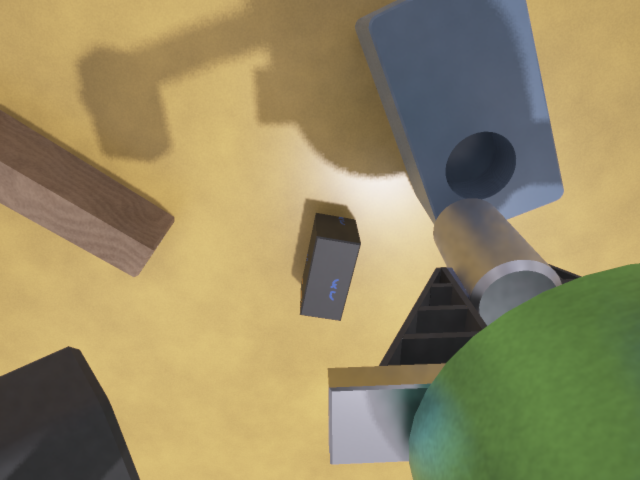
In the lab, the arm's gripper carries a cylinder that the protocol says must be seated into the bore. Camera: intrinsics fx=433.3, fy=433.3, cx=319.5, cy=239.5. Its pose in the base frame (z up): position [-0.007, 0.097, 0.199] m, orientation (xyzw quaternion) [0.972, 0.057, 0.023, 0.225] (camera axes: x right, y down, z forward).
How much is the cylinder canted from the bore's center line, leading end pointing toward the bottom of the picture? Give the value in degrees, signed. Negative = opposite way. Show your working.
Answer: Leading end at (465, 227)
30 mm back along its center line: (494, 269)
If it were straight, that would be at (498, 269)
The difference has a component of 0.3 px toward the top of the picture
At about 2.99 px/mm, that's 0.3 / 2.99 = 0.1 mm
Its rear end leans asin(0.1 / 30) = 0° that way
So: 0
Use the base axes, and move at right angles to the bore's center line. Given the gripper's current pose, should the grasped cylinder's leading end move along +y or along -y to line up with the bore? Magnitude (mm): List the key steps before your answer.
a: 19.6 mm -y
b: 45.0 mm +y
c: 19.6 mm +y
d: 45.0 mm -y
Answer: Move right ≈ 6.1 mm, along [0.99, 0.12, 0.00]
Move toward the bottom of the picture ≈ -19.1 mm, along [0.12, -0.99, 0.00]
y: 6.1 × 0.12 + -19.1 × -0.99 = 19.6 mm
So: c
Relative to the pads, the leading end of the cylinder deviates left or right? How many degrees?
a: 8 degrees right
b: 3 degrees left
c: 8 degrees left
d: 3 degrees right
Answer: d
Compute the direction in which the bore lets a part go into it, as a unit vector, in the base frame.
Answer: [0.00, 0.00, -1.00]
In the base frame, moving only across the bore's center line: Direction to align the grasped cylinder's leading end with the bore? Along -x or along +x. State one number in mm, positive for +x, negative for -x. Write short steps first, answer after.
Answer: Move right ≈ 6.1 mm, along [0.99, 0.12, 0.00]
Move toward the bottom of the picture ≈ -19.1 mm, along [0.12, -0.99, 0.00]
x: 6.1 × 0.99 + -19.1 × 0.12 = 3.7 mm
So: 3.7
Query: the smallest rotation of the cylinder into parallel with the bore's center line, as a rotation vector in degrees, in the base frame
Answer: [0, 2, 0]
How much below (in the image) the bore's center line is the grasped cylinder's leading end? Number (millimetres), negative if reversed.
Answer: 19.1
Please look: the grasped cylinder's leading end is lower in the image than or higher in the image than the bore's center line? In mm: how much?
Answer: lower, 19.1 mm
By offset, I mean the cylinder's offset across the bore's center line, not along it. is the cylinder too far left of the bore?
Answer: yes
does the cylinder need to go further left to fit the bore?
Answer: no
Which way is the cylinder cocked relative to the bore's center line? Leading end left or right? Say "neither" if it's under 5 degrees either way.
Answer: neither
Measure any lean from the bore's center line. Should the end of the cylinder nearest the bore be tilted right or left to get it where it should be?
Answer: left
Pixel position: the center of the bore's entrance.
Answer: (480, 167)
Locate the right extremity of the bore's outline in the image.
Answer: (515, 166)
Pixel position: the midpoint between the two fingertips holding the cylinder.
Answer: (490, 278)
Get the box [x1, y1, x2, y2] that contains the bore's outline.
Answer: [445, 131, 516, 199]
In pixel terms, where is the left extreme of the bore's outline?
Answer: (445, 167)
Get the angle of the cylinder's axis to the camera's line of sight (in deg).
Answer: 30 degrees
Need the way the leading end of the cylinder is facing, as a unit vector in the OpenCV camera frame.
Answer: [0.02, -0.44, 0.90]
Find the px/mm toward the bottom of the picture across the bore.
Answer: 2.7
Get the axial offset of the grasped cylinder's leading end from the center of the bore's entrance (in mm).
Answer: 10.8 mm
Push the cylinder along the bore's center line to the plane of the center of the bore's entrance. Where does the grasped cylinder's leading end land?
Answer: (456, 215)
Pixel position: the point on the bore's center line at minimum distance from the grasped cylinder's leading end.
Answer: (491, 176)
